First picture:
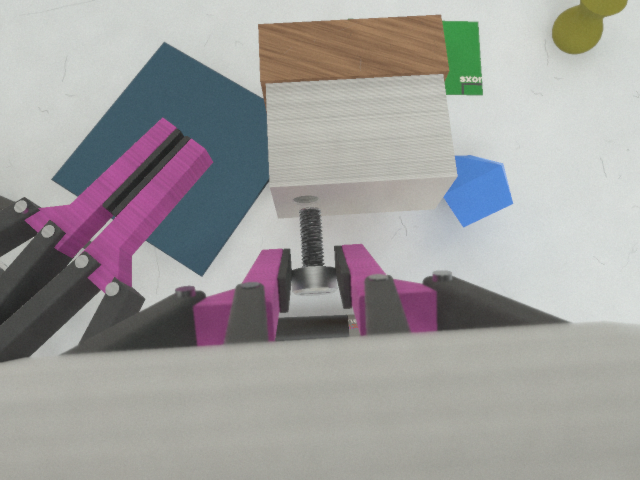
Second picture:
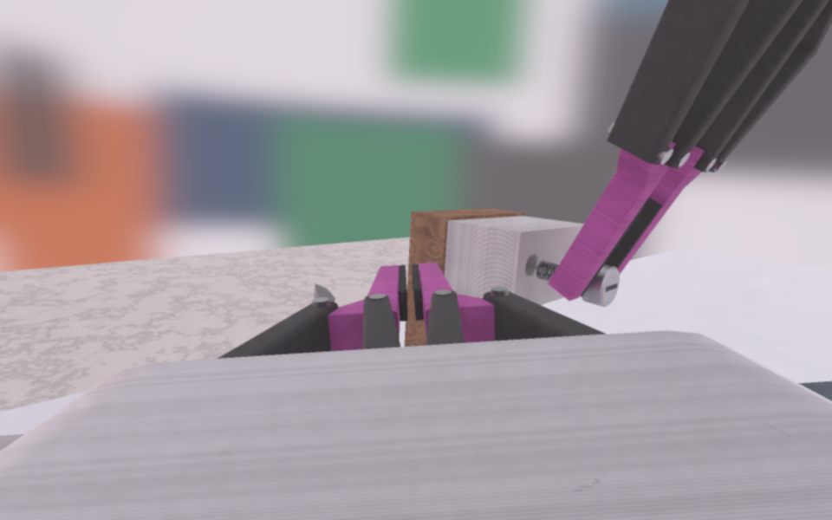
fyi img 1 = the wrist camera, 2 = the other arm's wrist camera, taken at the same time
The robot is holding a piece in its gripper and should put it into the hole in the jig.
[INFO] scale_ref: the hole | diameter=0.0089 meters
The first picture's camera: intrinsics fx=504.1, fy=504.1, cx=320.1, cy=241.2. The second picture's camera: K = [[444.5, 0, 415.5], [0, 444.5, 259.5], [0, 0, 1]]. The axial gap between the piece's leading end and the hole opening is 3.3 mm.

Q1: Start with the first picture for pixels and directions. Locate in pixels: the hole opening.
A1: (306, 200)
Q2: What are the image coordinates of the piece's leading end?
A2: (310, 210)
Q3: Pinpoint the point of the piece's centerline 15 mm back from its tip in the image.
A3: (312, 252)
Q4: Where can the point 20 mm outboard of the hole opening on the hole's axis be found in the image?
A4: (309, 256)
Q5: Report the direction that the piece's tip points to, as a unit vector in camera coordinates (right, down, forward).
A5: [-0.06, -0.97, 0.22]
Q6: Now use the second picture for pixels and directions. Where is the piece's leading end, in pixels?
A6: (540, 269)
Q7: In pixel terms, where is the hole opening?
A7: (532, 266)
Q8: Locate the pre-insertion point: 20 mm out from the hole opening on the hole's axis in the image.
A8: (578, 276)
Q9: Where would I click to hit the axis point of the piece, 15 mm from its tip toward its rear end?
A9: (575, 278)
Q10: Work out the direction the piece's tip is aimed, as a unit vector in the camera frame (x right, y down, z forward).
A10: [-0.69, -0.22, 0.69]
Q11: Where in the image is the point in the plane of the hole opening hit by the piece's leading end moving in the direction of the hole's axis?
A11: (533, 267)
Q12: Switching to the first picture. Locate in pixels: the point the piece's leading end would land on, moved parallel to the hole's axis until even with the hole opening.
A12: (309, 201)
